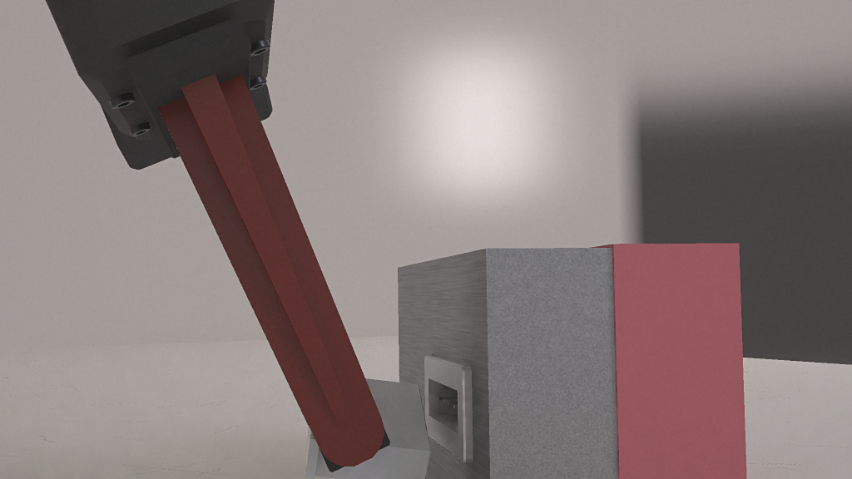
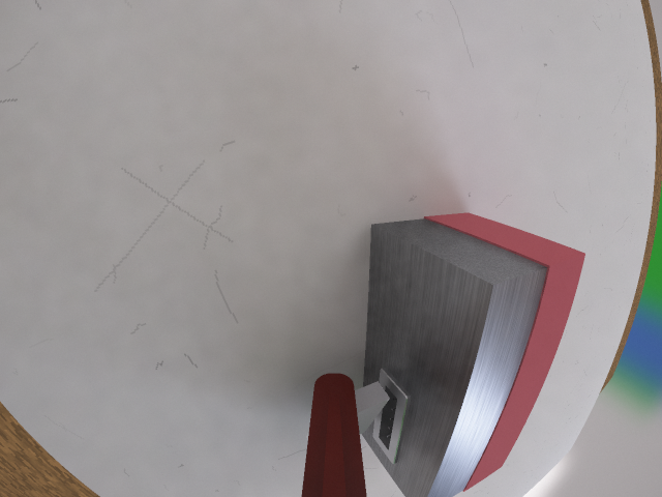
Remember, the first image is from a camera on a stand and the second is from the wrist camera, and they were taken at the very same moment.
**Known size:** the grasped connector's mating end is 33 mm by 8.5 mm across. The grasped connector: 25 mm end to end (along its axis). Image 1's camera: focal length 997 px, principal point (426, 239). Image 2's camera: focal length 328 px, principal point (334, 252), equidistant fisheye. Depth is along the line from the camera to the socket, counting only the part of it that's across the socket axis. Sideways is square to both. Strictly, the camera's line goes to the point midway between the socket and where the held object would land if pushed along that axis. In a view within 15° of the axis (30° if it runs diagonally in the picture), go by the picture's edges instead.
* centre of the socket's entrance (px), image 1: (442, 403)
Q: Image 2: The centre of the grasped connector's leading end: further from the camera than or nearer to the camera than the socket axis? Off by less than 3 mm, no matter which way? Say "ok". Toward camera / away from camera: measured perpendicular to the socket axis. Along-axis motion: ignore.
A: ok
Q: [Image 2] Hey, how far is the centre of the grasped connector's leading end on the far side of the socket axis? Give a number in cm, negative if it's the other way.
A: 0.2
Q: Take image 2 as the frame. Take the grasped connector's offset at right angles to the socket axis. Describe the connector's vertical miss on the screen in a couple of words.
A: Too far up
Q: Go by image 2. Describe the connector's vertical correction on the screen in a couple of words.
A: Move it down
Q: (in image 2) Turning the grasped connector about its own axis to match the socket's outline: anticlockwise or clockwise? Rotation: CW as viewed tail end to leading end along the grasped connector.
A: anticlockwise
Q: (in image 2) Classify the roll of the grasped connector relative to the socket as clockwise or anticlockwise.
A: clockwise
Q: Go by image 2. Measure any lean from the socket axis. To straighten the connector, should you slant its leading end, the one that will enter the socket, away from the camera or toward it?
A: toward
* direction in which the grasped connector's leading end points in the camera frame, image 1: [0.98, 0.13, 0.12]
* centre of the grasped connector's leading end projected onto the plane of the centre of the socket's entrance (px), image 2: (380, 405)
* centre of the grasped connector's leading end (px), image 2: (371, 408)
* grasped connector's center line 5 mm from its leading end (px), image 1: (399, 430)
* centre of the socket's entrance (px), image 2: (387, 420)
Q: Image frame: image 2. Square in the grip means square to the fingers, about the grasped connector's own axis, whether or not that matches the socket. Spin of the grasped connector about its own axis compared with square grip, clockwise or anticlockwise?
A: clockwise
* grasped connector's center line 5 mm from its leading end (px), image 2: (361, 413)
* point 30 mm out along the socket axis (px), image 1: (306, 408)
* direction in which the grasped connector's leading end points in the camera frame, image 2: [0.86, -0.13, 0.50]
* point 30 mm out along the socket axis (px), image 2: (319, 443)
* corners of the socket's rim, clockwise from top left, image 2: (385, 385), (397, 399), (388, 450), (378, 437)
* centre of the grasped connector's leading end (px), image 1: (421, 432)
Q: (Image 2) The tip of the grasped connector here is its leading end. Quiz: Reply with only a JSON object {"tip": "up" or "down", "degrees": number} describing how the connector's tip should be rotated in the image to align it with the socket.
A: {"tip": "down", "degrees": 4.6}
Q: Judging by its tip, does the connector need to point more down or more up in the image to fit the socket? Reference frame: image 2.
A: down
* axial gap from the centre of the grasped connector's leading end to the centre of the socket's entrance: 0.4 cm
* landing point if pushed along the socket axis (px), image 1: (440, 431)
